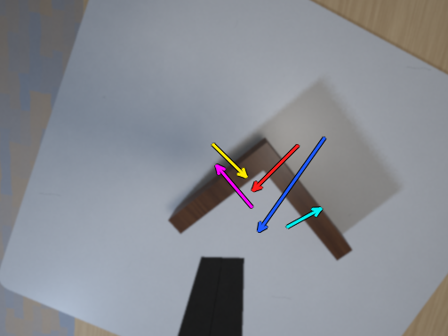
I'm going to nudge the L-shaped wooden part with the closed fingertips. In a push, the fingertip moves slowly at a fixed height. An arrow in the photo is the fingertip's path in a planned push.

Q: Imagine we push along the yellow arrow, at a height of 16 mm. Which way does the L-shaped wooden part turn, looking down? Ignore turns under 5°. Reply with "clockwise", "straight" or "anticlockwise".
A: straight
